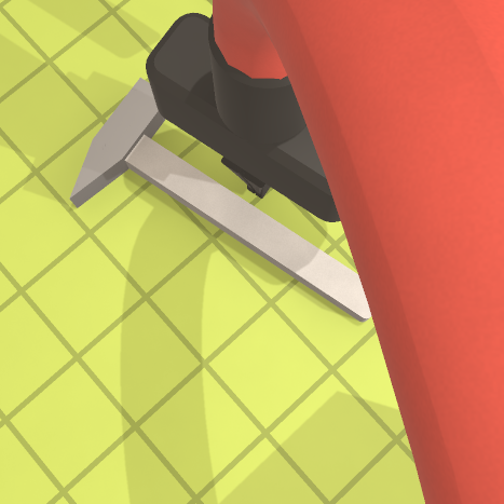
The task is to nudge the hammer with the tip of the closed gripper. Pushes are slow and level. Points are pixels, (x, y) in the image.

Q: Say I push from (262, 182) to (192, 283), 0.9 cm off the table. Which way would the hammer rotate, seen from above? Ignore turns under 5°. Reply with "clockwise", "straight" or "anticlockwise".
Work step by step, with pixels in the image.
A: In the image, it goes mostly down.
The center of mass is at (139, 147).
The push's line passes right of the center of mass.
Pushing down, right of the center of mass, turns it clockwise.
Answer: clockwise
